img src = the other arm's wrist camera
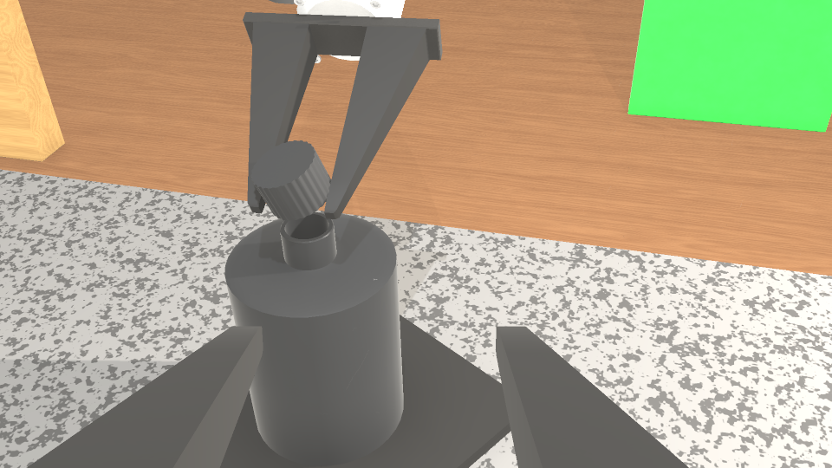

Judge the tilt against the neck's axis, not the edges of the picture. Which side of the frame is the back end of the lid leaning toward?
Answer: Left

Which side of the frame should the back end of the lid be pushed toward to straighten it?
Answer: Right

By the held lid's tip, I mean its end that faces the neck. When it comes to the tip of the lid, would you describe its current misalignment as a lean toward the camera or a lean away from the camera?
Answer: Away

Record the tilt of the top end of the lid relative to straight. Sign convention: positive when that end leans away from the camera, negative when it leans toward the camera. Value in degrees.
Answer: -6°

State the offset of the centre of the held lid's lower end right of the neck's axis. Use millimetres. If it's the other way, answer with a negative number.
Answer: -0.4
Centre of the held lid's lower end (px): (301, 196)
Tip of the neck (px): (306, 226)
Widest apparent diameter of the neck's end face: 52 px
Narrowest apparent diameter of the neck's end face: 29 px
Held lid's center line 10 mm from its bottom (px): (291, 177)
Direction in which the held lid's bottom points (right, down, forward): [0.32, 0.67, 0.67]
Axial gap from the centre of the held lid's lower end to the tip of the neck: 15.5 mm
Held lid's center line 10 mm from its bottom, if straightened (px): (299, 174)
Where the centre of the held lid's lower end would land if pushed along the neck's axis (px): (306, 228)
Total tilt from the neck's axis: 19°
